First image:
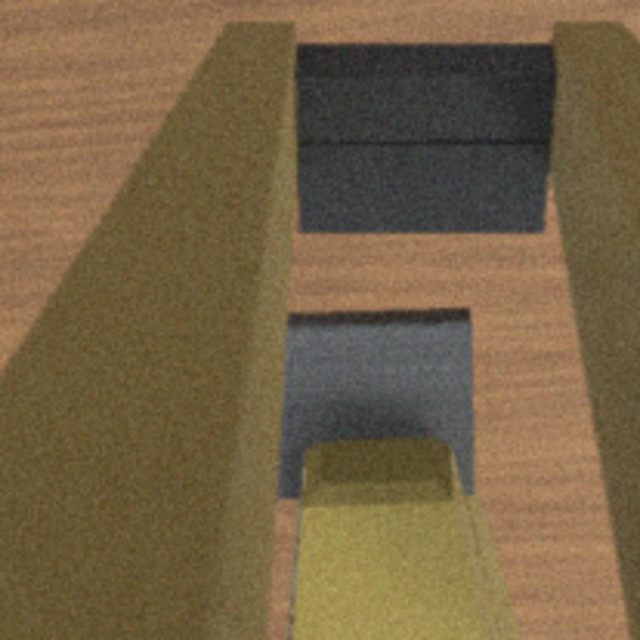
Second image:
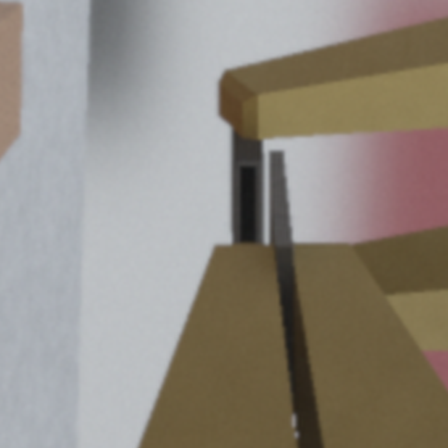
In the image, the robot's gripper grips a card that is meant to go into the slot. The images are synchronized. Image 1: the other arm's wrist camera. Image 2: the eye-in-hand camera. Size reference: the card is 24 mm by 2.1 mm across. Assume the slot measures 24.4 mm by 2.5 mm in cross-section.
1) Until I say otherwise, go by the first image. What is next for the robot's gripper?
Tilt the card's tail end 3° left, pivoting on its leading end. Move the card 0.0061 m right and 0.0039 m farther from the camera. Then push it straight in.
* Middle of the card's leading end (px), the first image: (364, 317)
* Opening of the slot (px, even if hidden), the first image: (420, 218)
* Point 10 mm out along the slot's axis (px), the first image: (419, 280)
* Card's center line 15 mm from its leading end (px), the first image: (370, 402)
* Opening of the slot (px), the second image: (248, 245)
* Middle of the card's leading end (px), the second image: (276, 232)
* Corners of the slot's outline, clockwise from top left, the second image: (239, 166), (256, 165), (257, 323), (240, 323)
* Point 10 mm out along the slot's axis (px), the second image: (249, 271)
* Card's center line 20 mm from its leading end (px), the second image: (281, 295)
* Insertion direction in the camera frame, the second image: [-0.02, -0.16, 0.99]
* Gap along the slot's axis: 0.0115 m
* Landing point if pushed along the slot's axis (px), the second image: (273, 204)
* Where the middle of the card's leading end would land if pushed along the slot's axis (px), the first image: (364, 245)
